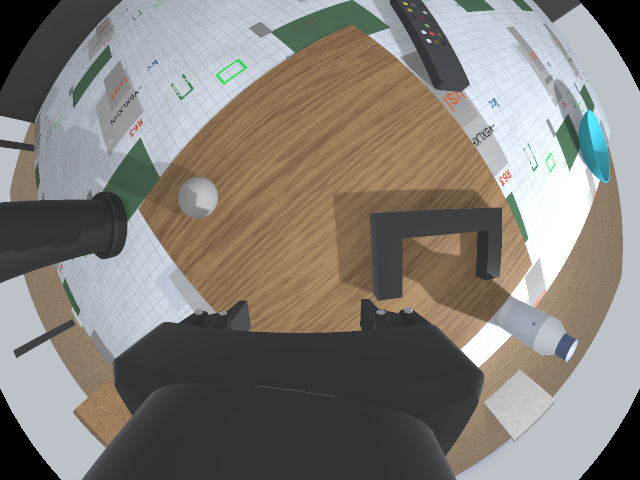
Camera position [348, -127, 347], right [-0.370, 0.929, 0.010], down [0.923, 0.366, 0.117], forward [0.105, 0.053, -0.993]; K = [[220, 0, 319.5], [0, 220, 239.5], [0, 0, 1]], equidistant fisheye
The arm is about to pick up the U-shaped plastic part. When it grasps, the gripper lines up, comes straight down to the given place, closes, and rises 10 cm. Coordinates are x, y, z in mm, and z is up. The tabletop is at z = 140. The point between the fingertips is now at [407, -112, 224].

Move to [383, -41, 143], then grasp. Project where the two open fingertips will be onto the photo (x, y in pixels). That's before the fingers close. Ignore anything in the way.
[349, 282] and [415, 278]

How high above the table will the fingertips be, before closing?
3 mm

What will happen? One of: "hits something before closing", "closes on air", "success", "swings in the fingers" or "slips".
success

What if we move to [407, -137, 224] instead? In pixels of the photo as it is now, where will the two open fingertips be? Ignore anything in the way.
[214, 298] and [323, 300]
